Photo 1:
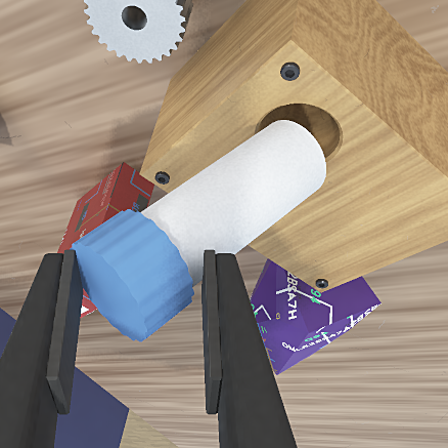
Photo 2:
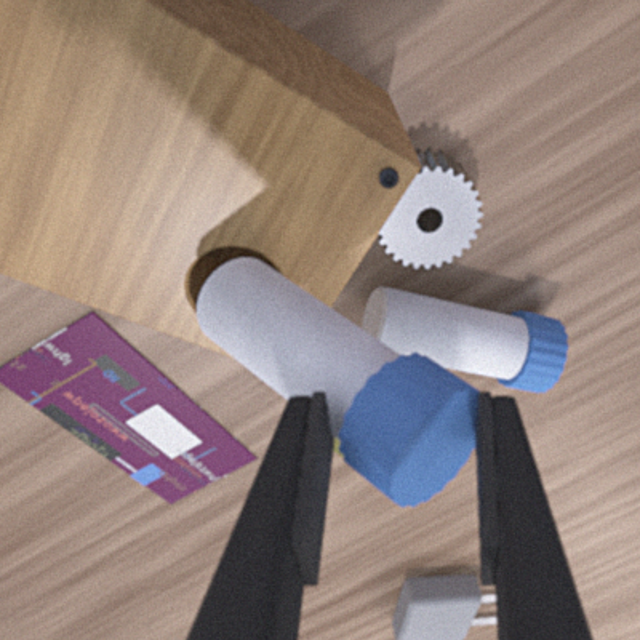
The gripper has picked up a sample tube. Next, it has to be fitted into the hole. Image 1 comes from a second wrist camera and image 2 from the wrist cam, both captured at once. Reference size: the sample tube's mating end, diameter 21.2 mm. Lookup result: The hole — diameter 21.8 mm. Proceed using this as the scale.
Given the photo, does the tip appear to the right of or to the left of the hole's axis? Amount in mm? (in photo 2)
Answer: 0.4 mm left

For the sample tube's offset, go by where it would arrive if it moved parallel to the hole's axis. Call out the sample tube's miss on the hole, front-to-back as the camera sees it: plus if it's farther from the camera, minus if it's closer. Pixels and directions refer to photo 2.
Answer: -0.9 mm

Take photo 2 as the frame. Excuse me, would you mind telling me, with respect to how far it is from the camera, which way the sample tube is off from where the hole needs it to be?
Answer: Too near the camera

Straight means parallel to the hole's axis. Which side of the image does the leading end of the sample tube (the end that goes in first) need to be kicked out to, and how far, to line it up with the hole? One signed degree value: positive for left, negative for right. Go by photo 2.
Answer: -34°

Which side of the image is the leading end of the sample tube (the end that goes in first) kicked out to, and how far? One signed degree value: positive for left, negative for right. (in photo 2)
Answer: 34°
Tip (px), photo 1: (295, 155)
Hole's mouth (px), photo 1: (297, 138)
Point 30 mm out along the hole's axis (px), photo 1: (284, 225)
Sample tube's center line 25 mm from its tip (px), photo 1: (231, 203)
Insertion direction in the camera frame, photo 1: [0.21, -0.84, 0.50]
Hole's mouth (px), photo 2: (236, 289)
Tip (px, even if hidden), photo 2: (235, 299)
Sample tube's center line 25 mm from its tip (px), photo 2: (305, 350)
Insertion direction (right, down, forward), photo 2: [-0.21, -0.70, 0.68]
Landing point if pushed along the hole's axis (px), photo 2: (234, 286)
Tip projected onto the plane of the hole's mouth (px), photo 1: (297, 141)
